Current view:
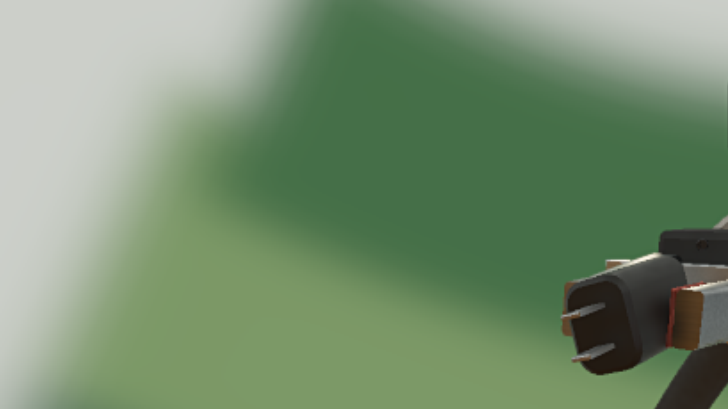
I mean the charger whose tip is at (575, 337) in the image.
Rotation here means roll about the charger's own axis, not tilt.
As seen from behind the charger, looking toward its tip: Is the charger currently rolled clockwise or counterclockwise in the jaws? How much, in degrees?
clockwise, 18°
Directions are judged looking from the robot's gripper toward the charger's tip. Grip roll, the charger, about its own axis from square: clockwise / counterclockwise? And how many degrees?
clockwise, 18°
